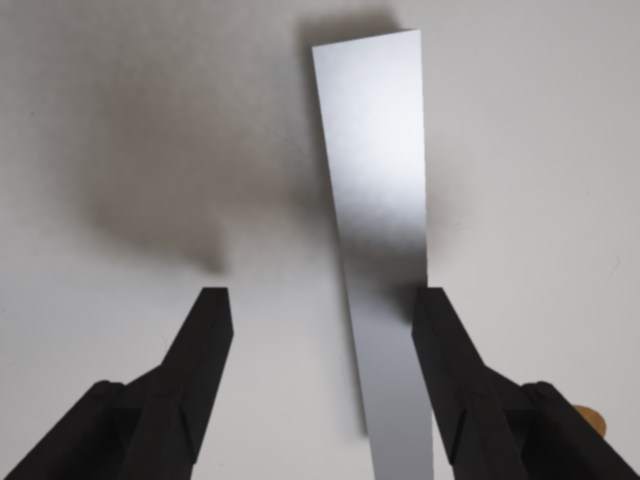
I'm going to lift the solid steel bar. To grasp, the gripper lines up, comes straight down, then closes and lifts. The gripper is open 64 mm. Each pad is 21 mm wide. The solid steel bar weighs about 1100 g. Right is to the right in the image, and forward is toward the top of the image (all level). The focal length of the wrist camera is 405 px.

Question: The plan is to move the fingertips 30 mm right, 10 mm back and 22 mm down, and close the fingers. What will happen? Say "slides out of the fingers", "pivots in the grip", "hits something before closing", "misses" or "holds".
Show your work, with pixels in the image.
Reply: Open fingertips: (316, 298) and (472, 298)
Their height above the table: 7 mm
Way in: clear.
The fingers overlap it by 18 mm from their tips.
Width at the pads: 30 mm
Once gripped, the pads press on it about 5° from head-on.
Weight: about 1100 g
Center of mass: (386, 307), 1 mm horizontally from the middle of where it's gripped
The pads can hold that.
Answer: holds

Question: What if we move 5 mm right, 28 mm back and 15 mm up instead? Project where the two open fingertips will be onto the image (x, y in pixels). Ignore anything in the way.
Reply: (245, 402) and (428, 402)

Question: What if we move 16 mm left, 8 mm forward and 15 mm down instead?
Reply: (194, 270) and (365, 270)
